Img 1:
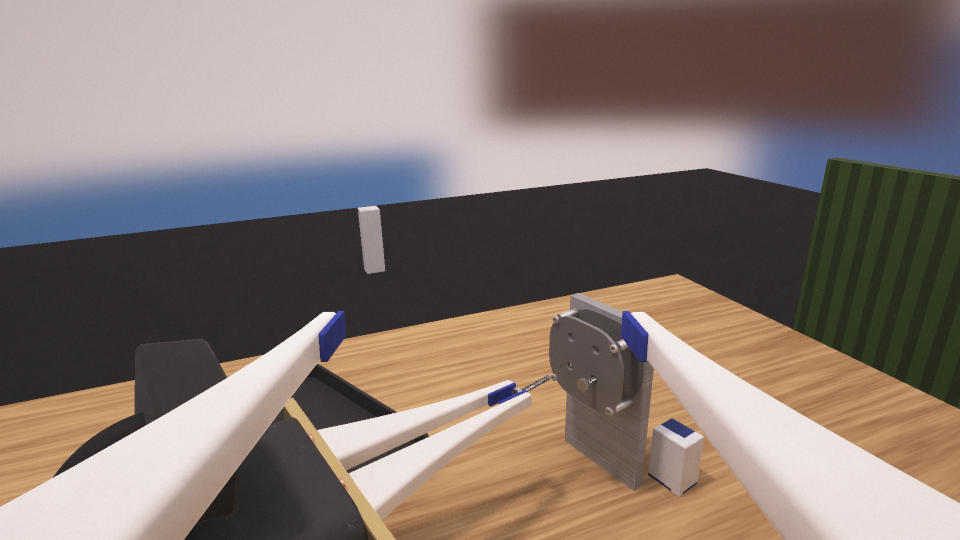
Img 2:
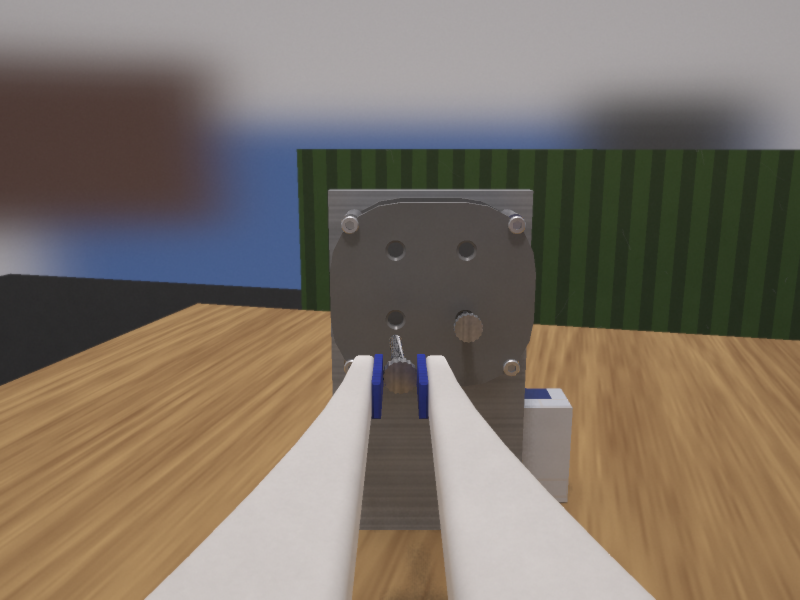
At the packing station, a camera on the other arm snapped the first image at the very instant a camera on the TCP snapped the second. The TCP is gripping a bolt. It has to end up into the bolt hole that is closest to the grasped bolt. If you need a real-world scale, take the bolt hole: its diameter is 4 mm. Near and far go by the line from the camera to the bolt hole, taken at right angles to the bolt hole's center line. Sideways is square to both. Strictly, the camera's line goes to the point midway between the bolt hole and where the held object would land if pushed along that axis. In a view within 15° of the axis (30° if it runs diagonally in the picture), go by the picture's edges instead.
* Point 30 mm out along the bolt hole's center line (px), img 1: (529, 384)
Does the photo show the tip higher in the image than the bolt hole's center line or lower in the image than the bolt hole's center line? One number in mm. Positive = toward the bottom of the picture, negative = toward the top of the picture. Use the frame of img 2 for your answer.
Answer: 1.1
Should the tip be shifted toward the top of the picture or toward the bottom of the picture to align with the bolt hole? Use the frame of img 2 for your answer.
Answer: Up
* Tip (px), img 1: (549, 377)
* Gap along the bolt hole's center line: 15.6 mm
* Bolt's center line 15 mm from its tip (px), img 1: (529, 387)
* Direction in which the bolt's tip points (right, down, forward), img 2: [-0.05, -0.25, 0.97]
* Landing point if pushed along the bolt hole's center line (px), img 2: (395, 323)
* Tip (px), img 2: (395, 340)
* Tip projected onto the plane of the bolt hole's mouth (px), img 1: (569, 367)
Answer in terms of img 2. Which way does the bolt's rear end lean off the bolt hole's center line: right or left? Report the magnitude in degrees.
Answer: Right, 3°
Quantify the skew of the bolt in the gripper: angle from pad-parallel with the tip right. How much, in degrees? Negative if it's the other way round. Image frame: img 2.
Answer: -3
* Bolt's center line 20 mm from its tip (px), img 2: (399, 369)
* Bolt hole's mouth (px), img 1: (569, 366)
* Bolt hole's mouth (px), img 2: (395, 319)
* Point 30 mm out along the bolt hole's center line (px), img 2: (394, 353)
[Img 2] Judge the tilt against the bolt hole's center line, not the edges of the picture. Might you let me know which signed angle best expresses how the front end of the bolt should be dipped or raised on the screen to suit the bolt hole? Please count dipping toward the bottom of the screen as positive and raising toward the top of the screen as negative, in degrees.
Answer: +2°
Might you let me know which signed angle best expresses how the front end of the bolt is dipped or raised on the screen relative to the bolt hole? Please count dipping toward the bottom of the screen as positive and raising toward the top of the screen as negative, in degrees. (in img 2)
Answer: -2°
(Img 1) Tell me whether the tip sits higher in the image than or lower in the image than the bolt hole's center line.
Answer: Lower
